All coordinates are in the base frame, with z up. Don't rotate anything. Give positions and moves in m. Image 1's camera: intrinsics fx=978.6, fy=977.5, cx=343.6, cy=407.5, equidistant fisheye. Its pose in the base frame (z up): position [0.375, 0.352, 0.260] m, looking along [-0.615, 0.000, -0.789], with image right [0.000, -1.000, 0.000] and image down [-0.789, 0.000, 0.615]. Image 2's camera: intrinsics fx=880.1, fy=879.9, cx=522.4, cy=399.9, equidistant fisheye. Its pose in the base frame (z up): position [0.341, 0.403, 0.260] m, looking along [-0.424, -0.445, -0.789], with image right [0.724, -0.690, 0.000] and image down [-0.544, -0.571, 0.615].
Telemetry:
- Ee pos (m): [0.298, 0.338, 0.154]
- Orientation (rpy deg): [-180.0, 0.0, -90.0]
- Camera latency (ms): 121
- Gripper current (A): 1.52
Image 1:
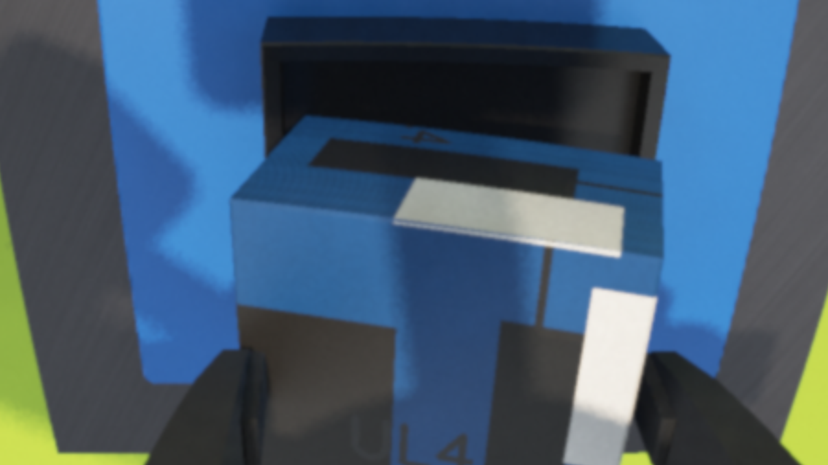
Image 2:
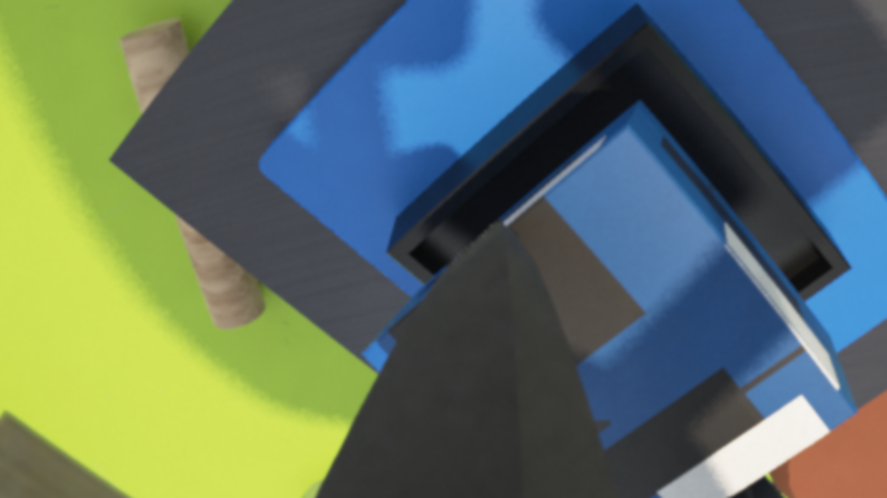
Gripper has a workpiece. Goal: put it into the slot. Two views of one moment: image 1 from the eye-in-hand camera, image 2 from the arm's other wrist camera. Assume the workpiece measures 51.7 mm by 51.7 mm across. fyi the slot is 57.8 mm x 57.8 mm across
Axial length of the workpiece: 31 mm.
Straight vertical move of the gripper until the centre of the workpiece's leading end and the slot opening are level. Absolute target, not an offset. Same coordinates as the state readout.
[0.298, 0.338, 0.139]
